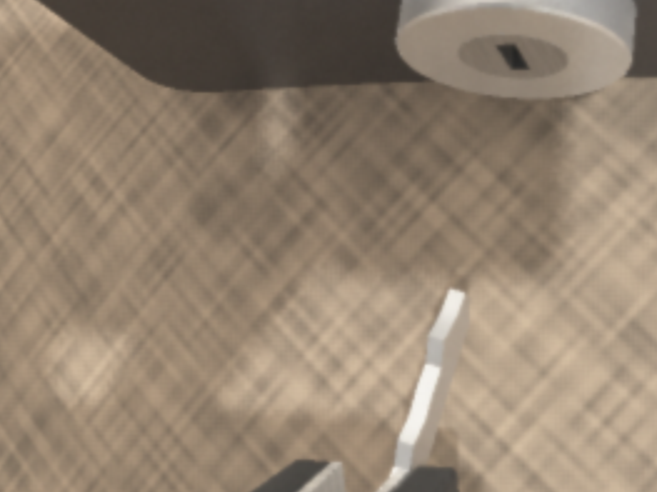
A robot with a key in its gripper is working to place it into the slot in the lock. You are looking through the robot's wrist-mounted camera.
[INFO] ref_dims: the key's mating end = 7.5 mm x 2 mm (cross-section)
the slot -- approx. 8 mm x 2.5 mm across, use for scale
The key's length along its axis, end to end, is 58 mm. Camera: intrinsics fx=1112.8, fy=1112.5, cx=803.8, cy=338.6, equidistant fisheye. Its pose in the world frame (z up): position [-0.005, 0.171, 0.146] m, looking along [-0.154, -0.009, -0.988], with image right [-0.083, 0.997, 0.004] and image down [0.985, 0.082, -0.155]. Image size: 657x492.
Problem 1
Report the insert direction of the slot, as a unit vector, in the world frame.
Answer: [-1.00, -0.06, 0.00]

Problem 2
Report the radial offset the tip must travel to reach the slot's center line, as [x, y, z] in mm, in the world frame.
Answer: [-0.3, 5.4, 4.7]

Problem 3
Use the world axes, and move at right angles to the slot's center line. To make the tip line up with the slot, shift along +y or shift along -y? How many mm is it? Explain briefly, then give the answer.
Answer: Move right ≈ 3.7 mm, along [-0.06, 0.95, -0.30]
Move farther from the camera ≈ -6.1 mm, along [0.02, -0.29, -0.96]
y: 3.7 × 0.95 + -6.1 × -0.29 = 5.3 mm
Answer: 5.3 mm +y

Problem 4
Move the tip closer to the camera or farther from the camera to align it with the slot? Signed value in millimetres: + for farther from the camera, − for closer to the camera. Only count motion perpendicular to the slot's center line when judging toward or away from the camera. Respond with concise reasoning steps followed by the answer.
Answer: Tip at (460, 292), slot at (513, 57)
Gap along the axis ≈ 27.9 mm
Pushed straight in, it lands at (480, 73)
Its miss has a component of 18.8 px farther from the camera
Scale that way ≈ 3.07 px/mm
Offset = 18.8 / 3.07 = 6.1 mm
Answer: -6.1

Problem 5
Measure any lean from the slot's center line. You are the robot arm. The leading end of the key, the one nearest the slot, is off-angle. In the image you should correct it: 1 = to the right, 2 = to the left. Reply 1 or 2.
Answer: 2

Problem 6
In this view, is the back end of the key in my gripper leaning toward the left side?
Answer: Yes

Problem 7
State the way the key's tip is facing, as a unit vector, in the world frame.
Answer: [-0.98, 0.19, -0.01]

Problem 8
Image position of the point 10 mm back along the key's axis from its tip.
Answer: (434, 373)

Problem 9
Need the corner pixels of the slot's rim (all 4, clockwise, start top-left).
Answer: (494, 44), (515, 43), (530, 69), (511, 70)

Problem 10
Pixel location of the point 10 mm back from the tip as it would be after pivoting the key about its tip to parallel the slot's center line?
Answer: (454, 376)

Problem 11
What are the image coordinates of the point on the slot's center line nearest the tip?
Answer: (492, 285)

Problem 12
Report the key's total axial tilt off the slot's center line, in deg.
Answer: 14
